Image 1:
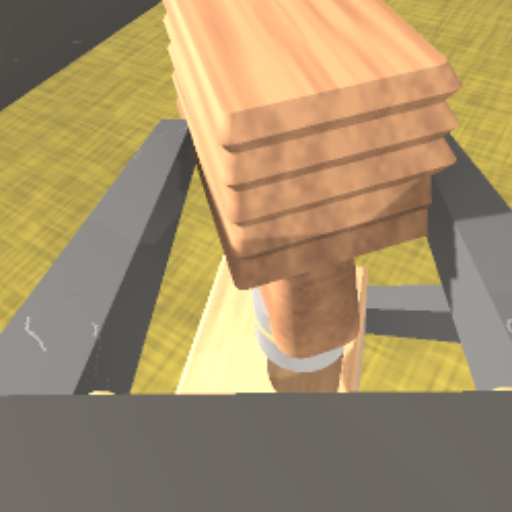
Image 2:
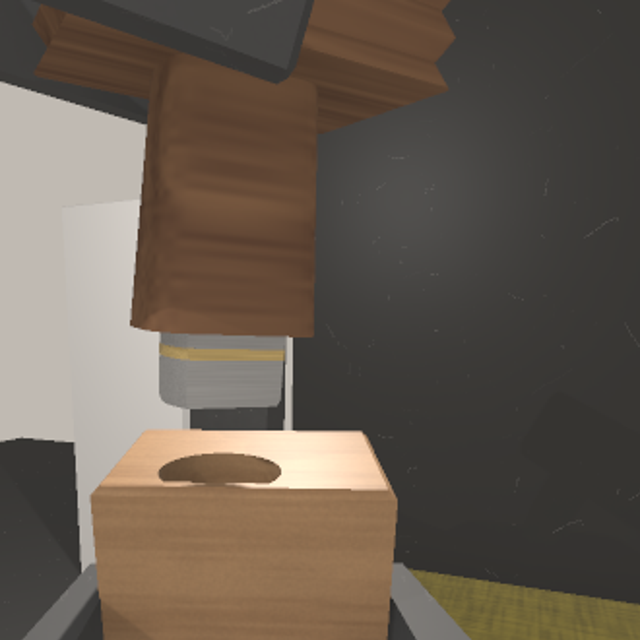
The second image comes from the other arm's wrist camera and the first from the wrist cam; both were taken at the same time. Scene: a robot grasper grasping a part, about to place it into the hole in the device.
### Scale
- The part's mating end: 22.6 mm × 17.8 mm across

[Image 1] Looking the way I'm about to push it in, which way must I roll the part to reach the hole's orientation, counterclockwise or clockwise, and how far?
Clockwise, 30.0°.
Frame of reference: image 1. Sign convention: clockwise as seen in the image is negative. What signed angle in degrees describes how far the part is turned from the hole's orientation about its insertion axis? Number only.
30.0
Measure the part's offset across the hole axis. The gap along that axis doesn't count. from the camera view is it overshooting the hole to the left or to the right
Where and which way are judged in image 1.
to the left
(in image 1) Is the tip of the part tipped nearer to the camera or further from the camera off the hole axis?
nearer
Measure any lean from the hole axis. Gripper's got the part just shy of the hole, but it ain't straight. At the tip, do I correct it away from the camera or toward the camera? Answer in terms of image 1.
Away
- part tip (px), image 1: (303, 329)
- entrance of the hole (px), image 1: (314, 363)
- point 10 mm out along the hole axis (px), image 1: (314, 338)
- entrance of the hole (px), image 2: (220, 470)
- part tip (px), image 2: (219, 401)
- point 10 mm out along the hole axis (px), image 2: (219, 419)
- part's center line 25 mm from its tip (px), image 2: (226, 260)
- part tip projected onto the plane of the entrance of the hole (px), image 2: (220, 466)
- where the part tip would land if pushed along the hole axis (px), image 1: (304, 361)
